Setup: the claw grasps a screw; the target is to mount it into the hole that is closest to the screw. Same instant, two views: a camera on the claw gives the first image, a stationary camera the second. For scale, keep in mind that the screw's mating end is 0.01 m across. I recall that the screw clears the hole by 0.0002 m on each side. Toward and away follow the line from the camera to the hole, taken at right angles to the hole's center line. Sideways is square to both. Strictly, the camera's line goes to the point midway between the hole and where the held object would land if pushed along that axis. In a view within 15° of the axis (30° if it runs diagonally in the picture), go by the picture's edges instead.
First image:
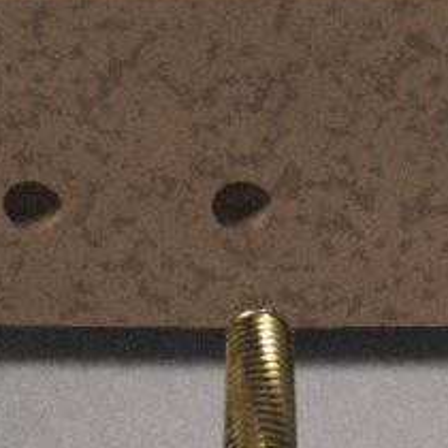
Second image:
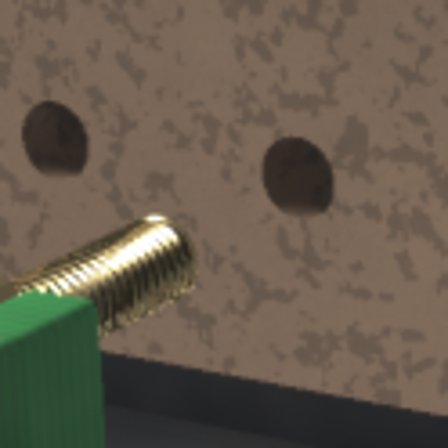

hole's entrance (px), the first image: [242, 206]
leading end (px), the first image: [260, 332]
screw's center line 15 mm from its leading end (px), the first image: [260, 404]
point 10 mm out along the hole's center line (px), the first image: [241, 242]
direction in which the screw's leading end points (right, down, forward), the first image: [0.00, -0.55, 0.83]
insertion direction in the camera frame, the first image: [0.00, -0.55, 0.83]
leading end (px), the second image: [163, 256]
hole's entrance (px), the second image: [297, 178]
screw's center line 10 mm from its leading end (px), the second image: [111, 282]
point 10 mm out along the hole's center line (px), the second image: [251, 200]
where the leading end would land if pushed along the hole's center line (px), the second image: [319, 180]
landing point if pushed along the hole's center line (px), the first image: [260, 206]

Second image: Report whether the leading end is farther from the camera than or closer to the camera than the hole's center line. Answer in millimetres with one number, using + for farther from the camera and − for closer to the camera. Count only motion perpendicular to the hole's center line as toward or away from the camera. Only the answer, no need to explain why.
-2.7

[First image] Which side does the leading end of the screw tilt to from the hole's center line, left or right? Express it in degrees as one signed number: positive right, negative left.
0
